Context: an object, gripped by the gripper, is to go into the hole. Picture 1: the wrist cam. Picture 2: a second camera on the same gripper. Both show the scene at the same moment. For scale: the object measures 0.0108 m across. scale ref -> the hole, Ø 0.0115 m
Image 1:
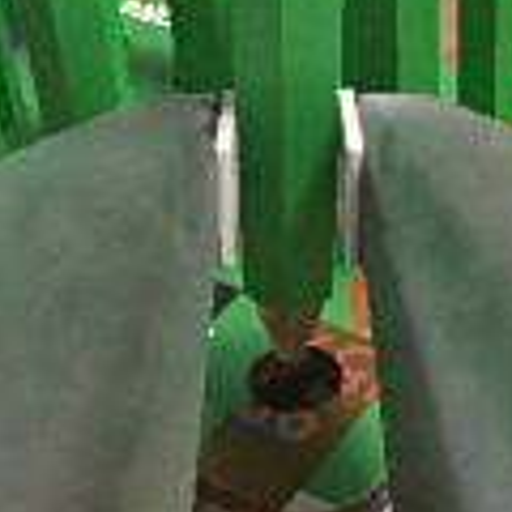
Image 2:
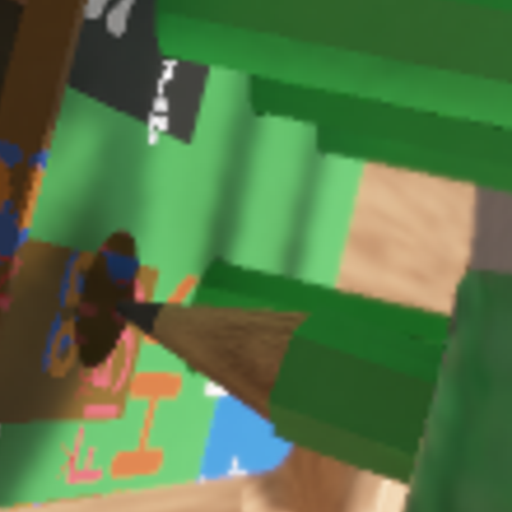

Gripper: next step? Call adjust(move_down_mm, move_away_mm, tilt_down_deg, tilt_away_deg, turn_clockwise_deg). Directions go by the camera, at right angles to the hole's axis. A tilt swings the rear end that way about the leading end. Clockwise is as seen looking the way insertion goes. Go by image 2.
adjust(-0.3, 1.2, -6, 1, 0)
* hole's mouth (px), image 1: (295, 377)
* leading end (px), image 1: (290, 375)
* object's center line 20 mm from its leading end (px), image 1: (289, 249)
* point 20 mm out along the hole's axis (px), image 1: (281, 243)
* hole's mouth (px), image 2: (108, 299)
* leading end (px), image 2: (118, 306)
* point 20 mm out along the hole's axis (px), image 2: (342, 355)
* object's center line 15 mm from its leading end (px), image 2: (288, 367)
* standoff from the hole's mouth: 1.5 mm
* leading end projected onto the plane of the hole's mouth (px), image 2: (101, 302)
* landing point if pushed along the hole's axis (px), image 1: (291, 384)
